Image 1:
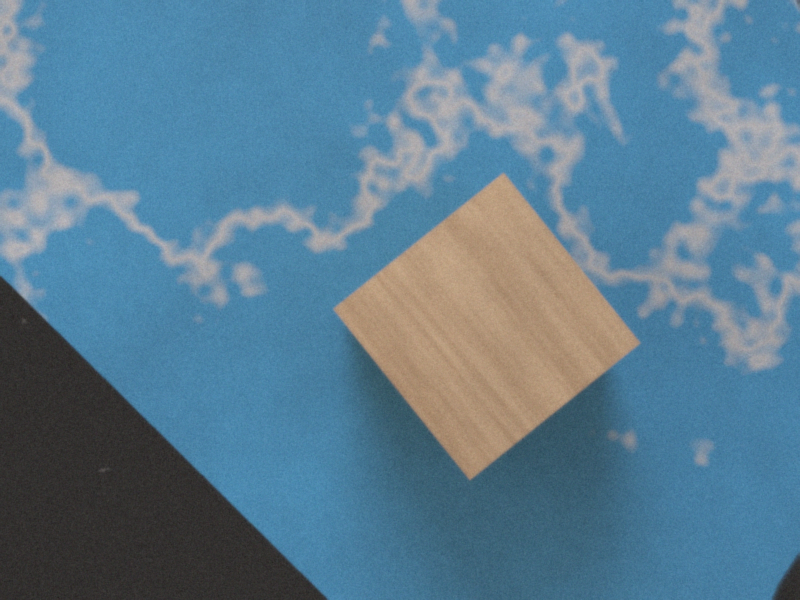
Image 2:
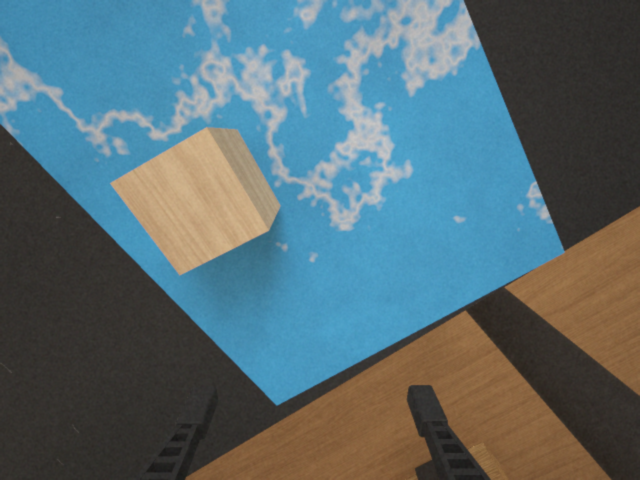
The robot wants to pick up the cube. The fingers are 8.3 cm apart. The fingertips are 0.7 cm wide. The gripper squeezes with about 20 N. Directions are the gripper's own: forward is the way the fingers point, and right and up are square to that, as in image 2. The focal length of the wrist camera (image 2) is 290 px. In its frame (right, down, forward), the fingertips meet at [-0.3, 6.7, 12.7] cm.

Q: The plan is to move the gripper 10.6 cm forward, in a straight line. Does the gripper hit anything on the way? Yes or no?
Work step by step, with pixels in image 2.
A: Path of the gripper's tip: [313, 393] to [313, 279]
Height above the table: 9.9 cm to -0.7 cm
After 9.9 cm, a finger hits the table at [368, 288].
Answer: Yes
